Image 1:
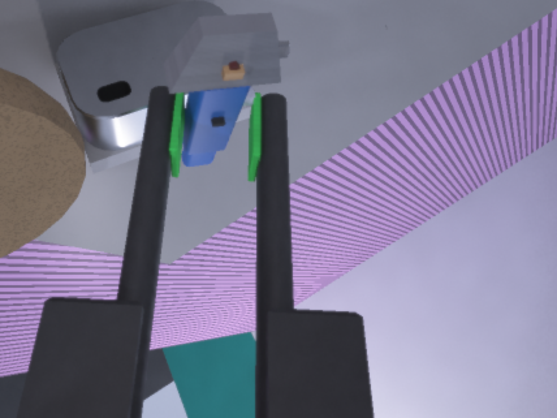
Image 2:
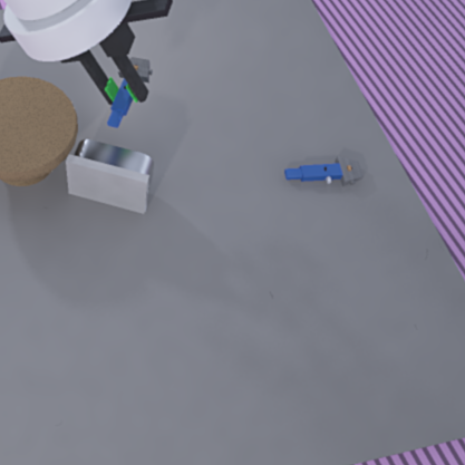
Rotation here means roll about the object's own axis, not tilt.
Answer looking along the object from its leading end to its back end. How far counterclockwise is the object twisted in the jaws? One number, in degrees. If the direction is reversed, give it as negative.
-16
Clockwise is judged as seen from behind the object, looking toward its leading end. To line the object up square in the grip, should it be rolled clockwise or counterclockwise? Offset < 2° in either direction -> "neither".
clockwise
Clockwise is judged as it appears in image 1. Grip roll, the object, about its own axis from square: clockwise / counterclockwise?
counterclockwise
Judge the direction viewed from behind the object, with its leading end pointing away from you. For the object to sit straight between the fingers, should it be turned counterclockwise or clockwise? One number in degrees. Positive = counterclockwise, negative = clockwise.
-16
